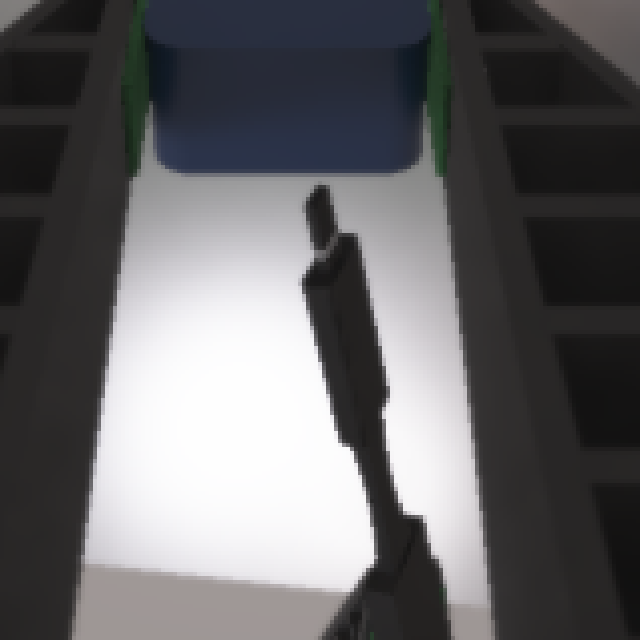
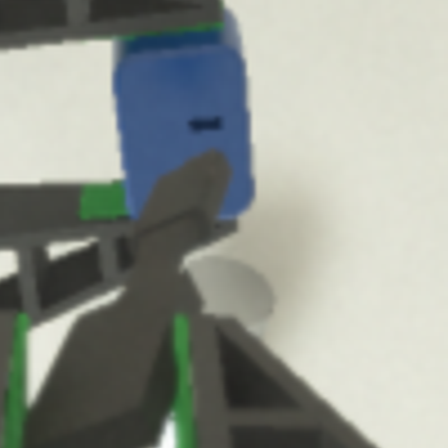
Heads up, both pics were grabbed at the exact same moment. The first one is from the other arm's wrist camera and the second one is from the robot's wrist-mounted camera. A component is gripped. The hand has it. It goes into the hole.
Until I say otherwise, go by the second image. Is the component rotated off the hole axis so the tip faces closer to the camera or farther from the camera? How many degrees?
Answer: Farther, 11°
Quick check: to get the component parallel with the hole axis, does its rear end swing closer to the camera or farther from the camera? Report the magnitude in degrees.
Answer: Farther, 11°
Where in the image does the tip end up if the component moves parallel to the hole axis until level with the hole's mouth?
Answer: (197, 120)
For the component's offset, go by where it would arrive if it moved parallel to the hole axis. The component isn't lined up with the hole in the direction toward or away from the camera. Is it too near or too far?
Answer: Too near
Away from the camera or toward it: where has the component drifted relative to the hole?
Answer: Toward it
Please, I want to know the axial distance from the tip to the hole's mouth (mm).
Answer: 12.2 mm
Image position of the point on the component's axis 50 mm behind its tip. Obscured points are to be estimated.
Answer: (147, 291)
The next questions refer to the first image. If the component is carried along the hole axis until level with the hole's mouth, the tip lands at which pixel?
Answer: (316, 107)
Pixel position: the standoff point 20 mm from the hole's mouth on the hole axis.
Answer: (308, 240)
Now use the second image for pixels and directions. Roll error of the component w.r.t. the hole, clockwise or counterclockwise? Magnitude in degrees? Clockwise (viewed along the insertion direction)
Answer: Hard to tell from this view: probably between 14° counterclockwise and 48° counterclockwise. I'd look again from closer, or from another side.
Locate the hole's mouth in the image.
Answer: (206, 124)
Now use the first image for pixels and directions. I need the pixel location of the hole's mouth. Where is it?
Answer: (309, 101)
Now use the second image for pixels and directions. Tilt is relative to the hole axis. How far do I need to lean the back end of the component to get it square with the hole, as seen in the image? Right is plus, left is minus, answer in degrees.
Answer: 8°
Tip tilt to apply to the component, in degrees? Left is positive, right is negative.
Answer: +8°
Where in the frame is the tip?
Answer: (201, 158)
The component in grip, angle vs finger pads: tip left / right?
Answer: Right
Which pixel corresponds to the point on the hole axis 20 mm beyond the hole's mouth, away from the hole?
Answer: (213, 190)
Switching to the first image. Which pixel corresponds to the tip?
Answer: (316, 195)
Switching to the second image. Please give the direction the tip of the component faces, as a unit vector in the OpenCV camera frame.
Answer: [0.18, -0.41, 0.89]
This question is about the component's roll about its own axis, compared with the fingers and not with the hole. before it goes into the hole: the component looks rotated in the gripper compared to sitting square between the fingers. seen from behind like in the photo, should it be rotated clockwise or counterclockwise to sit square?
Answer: clockwise
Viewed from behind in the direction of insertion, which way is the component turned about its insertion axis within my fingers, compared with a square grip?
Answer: Anticlockwise
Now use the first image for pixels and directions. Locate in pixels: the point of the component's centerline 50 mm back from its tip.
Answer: (387, 522)
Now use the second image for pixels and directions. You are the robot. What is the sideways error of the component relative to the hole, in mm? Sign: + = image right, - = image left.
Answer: -1.0 mm
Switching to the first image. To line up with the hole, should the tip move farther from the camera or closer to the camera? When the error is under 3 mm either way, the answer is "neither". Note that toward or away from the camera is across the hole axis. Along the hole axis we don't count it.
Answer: neither
